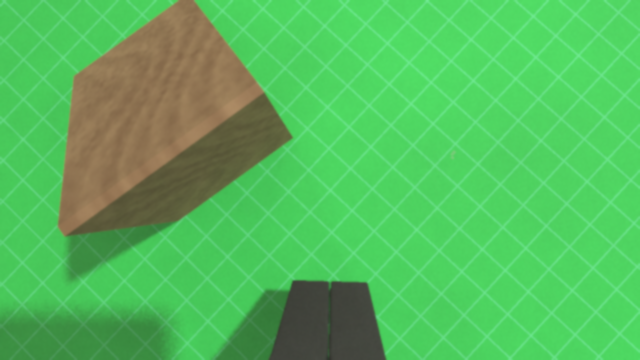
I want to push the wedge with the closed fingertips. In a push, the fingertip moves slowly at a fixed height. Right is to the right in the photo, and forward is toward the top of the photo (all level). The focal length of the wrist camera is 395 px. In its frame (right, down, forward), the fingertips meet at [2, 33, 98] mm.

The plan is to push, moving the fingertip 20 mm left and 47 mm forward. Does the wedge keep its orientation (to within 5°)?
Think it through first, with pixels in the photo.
The push goes from [329, 313] to [250, 125].
In the photo, it goes mostly up.
The center of mass is at [177, 116]. Projected to the push's height, it's at [187, 121].
The push's line passes right of the center of mass.
Pushing up, right of the center of mass, turns it counterclockwise.
Answer: No
